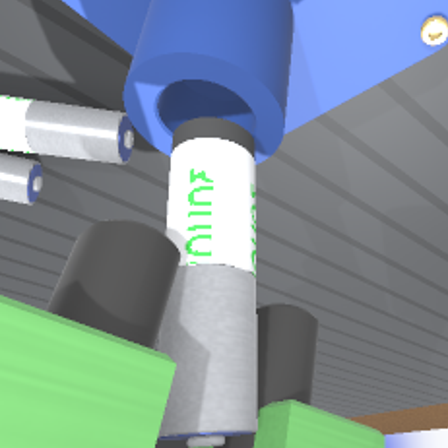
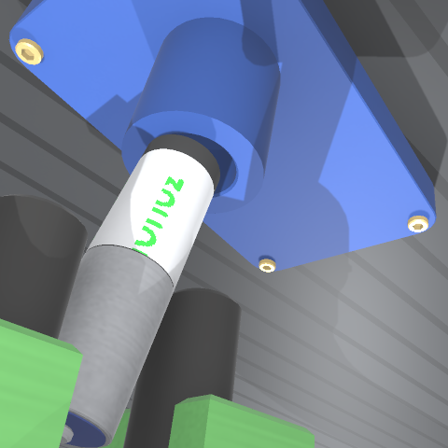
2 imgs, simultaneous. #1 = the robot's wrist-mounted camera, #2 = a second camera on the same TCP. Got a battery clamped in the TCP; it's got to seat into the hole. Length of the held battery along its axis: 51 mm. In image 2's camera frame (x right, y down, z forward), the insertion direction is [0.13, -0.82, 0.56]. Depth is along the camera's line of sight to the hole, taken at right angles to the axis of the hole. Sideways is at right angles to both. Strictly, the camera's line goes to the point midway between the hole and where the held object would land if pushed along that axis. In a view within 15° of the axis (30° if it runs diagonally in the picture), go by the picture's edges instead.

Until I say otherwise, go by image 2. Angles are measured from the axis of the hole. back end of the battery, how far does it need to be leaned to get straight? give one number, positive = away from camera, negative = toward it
+4°

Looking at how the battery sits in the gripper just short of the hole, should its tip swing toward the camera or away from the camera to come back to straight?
Its tip should swing 4° toward the camera.

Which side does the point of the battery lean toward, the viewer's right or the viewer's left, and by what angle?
The viewer's right, 7°

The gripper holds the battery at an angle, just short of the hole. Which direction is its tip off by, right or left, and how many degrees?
Right, 7 degrees

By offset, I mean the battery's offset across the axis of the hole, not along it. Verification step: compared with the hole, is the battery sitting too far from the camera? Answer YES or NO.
NO

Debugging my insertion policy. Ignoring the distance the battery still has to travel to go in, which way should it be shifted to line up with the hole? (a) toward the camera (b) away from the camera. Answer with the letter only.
b

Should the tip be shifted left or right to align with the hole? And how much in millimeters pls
Right, 2 mm

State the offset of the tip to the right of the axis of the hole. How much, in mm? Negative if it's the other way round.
-2
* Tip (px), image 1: [214, 142]
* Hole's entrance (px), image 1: [206, 120]
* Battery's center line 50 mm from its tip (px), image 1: [206, 436]
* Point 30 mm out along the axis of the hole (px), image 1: [177, 272]
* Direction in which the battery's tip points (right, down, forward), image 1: [-0.07, -0.93, 0.36]
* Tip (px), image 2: [183, 165]
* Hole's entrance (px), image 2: [192, 167]
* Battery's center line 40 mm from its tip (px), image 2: [89, 354]
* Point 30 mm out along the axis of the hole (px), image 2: [153, 305]
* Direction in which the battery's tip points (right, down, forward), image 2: [0.22, -0.74, 0.63]
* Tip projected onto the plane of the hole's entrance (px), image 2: [185, 156]
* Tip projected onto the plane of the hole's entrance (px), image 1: [216, 132]
